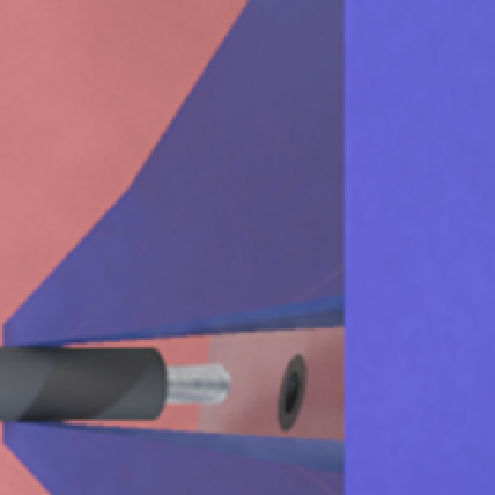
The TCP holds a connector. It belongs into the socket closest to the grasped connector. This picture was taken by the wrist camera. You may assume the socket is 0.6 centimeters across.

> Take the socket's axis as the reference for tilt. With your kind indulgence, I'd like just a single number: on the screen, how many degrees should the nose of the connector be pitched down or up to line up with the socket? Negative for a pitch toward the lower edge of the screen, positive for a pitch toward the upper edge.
-8.7°
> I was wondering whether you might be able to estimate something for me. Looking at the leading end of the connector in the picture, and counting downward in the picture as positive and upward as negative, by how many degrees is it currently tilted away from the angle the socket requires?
-8.7°
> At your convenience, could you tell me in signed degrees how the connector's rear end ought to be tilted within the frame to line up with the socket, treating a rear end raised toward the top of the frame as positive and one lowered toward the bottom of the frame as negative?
+8.7°
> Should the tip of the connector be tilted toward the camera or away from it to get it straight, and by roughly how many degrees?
Toward the camera, 14.9°
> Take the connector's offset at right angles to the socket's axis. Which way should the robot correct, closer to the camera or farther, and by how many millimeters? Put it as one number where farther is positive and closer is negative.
-4 mm
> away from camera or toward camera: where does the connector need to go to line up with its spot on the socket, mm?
toward camera, 4 mm
